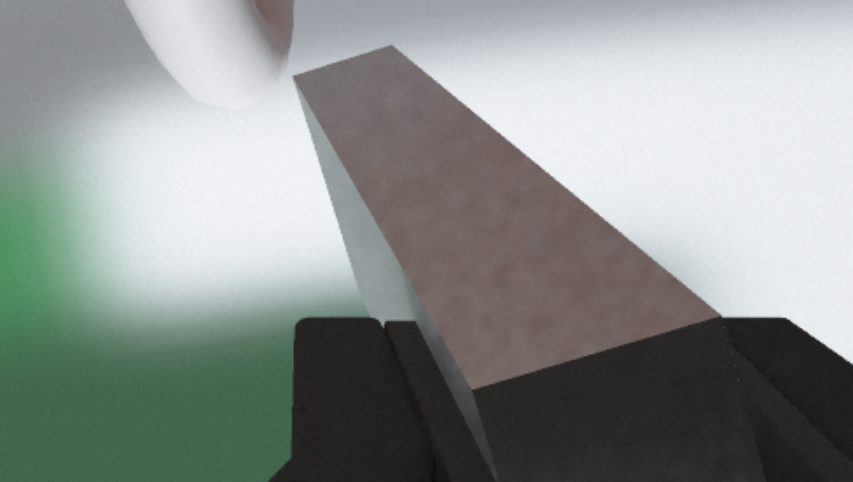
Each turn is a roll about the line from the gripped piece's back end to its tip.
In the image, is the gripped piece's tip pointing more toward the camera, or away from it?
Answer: away
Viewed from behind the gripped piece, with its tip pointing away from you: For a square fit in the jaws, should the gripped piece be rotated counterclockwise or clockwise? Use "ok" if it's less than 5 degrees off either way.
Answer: clockwise
